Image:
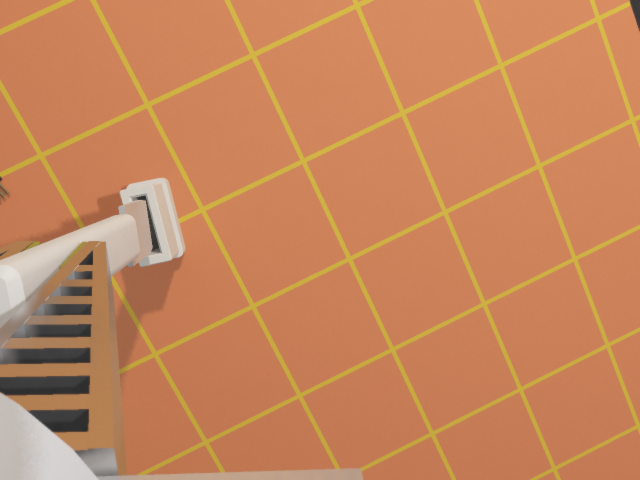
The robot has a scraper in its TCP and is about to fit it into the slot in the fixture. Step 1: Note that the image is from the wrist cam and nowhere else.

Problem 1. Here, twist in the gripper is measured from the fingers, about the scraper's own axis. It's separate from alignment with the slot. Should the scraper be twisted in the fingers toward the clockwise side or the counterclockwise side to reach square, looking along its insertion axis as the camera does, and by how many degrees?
the clockwise side, 6 degrees
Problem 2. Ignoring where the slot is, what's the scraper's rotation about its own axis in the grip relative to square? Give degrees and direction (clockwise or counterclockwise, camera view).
6° counterclockwise
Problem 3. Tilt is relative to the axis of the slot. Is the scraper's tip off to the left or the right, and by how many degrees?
The right, 2°
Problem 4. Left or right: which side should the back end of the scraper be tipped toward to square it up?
Right
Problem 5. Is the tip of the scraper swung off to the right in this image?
Yes.
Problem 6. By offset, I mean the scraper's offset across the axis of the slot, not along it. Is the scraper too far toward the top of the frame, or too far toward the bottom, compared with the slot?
Too far toward the top
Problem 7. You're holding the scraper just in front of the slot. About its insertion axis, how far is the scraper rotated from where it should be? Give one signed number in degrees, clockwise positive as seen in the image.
+7°
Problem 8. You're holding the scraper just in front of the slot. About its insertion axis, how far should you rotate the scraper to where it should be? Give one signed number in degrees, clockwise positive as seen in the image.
-7°
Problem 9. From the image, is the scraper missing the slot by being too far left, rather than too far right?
No
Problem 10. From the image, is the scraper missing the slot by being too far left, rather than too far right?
No
